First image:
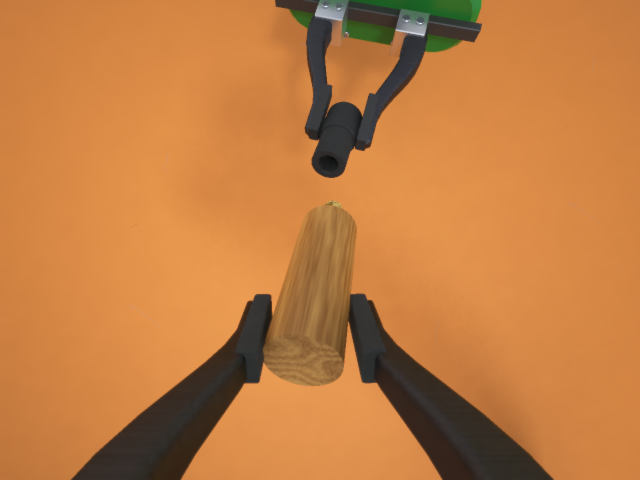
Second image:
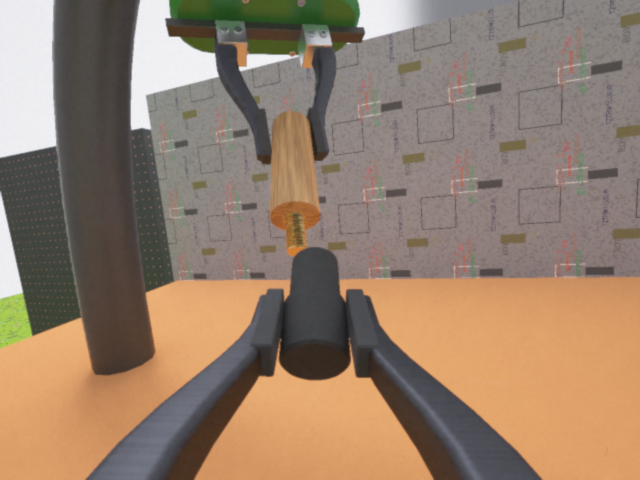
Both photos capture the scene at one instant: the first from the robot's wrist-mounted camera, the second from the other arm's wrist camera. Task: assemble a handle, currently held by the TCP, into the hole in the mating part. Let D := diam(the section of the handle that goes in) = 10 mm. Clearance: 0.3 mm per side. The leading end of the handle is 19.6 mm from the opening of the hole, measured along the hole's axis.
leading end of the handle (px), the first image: [333, 208]
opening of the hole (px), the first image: [327, 165]
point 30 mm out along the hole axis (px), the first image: [313, 206]
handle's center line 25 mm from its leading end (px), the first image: [327, 235]
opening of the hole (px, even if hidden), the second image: [315, 264]
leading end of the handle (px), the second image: [296, 251]
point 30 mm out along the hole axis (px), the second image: [315, 221]
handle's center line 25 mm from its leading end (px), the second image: [294, 209]
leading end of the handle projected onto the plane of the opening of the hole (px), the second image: [294, 281]
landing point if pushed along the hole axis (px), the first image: [341, 182]

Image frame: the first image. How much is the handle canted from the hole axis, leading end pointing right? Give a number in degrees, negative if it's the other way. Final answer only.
-2.0

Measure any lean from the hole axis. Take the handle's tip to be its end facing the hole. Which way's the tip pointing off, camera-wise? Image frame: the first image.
Away from the camera.

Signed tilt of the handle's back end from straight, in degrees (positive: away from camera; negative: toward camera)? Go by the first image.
-20.4°

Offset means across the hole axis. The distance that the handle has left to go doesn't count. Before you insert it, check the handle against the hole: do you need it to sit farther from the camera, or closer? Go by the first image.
Closer

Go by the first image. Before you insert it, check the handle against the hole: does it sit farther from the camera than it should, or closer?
Farther

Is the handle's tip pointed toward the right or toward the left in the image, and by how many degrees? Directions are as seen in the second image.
Toward the right, 5.2°

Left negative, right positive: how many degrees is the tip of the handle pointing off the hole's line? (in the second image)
5.2°
